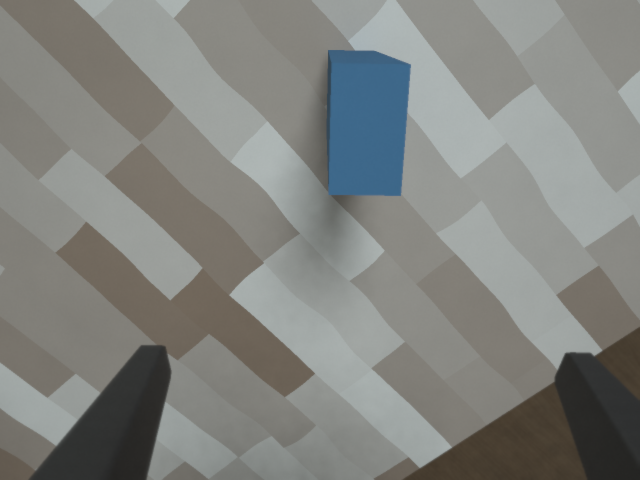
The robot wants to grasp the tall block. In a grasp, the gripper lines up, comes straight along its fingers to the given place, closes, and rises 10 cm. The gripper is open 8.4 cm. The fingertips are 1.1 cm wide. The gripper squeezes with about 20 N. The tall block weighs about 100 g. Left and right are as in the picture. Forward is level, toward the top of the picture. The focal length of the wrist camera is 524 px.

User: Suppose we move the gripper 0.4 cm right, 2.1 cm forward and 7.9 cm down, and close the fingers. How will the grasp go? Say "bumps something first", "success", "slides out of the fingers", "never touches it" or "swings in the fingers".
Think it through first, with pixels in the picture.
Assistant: Open fingertips: (238, 171) and (485, 176)
Their height above the table: 11.0 cm
Way in: clear.
The fingers overlap it by 0.9 cm from their tips.
Width at the pads: 2.3 cm
Once gripped, the pads press on it head-on.
Weight: about 100 g
Center of mass: (356, 107)
The pads can hold that.
Answer: success
